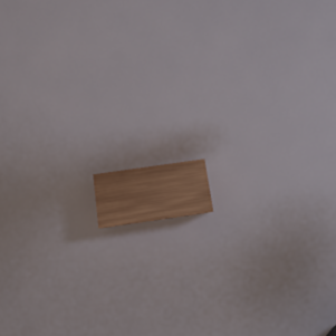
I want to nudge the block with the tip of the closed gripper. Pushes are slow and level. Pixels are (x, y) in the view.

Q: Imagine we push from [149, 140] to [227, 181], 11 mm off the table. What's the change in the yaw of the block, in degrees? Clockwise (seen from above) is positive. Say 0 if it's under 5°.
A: 16
